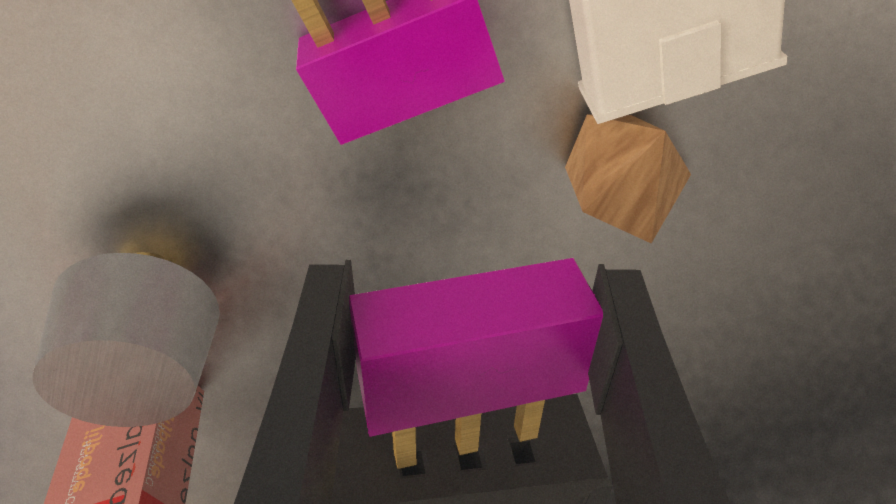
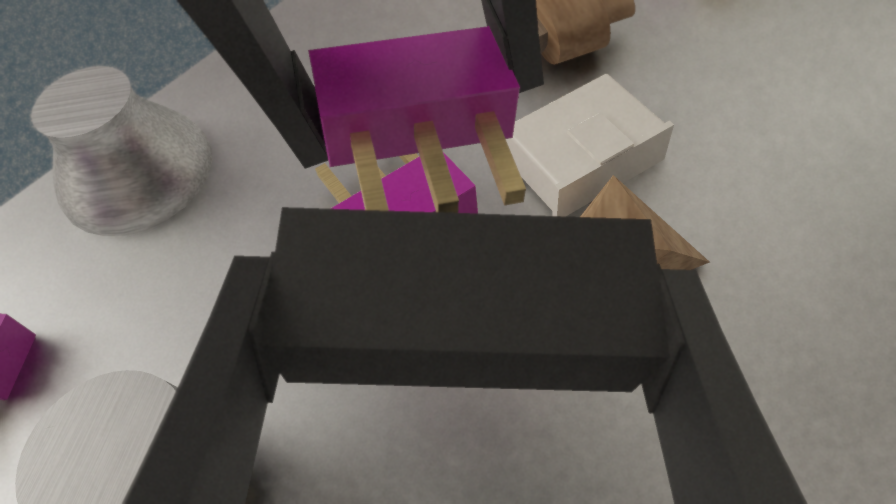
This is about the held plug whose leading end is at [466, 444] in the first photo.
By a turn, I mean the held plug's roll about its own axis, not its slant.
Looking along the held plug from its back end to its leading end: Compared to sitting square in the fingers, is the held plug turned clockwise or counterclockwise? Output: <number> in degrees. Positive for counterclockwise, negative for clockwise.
15

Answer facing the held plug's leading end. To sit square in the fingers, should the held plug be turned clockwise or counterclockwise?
counterclockwise

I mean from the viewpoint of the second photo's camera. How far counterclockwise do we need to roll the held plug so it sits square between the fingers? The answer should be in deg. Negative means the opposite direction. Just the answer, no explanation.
15

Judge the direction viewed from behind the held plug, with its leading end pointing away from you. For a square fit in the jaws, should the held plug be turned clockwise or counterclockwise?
clockwise
